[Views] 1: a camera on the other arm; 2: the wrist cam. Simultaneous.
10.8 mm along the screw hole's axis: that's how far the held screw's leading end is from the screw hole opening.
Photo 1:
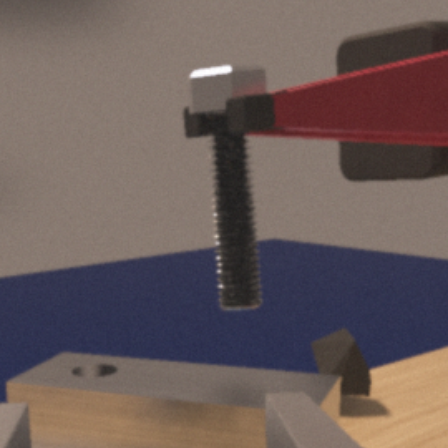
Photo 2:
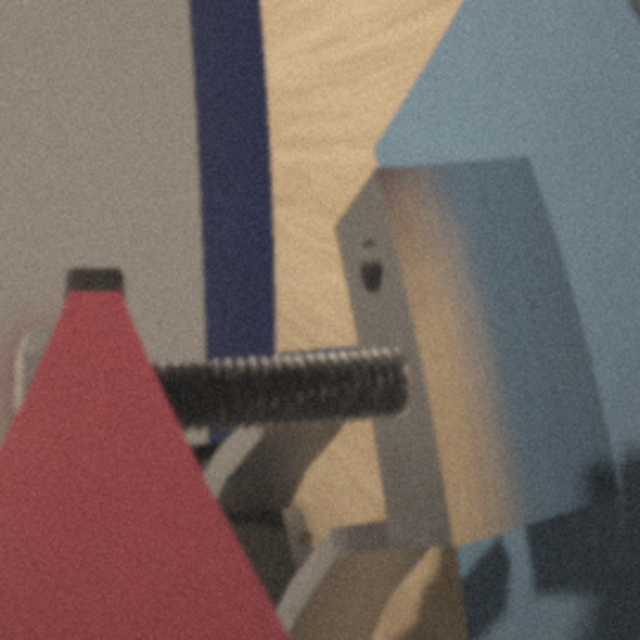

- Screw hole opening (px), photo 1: [94, 370]
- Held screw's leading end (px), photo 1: [240, 305]
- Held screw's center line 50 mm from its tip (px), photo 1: [225, 74]
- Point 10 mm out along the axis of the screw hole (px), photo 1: [92, 326]
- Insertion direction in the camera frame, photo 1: [0.03, 0.95, 0.30]
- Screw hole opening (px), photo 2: [370, 267]
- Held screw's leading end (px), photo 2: [397, 382]
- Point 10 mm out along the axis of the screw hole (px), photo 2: [320, 272]
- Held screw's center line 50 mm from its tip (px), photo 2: [27, 397]
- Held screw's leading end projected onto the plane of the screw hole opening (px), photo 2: [464, 370]
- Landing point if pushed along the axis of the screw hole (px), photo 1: [240, 351]

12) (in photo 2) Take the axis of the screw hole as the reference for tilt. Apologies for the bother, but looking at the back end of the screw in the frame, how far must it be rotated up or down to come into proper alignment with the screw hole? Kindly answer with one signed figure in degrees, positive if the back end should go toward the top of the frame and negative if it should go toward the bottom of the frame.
-3.5°

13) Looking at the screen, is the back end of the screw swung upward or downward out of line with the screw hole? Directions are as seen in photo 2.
upward

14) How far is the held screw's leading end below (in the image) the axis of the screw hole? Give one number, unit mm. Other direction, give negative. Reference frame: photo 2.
18.7

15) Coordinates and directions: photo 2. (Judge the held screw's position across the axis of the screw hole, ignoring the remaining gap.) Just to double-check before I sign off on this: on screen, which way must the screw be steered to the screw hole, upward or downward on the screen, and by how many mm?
Upward, 18.7 mm

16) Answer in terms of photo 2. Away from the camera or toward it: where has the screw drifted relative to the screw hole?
Toward it

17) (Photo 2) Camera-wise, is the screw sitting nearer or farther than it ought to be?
nearer
